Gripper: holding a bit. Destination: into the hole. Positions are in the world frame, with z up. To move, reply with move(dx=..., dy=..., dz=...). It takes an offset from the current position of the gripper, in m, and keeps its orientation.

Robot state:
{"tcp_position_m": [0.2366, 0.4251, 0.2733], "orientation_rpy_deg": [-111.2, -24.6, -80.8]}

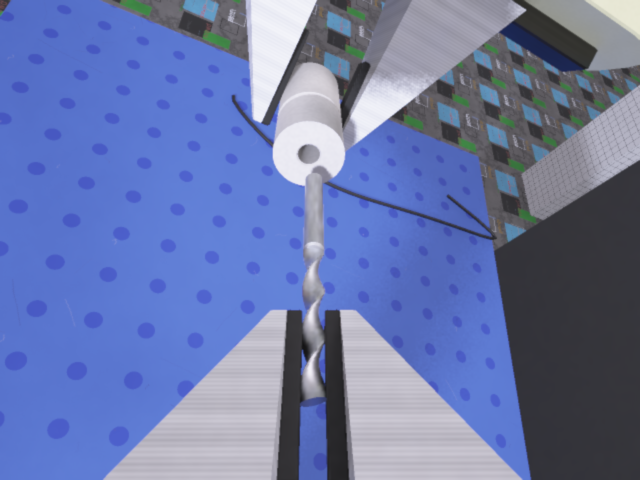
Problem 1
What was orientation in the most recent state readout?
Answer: [-111.2, -24.6, -80.8]
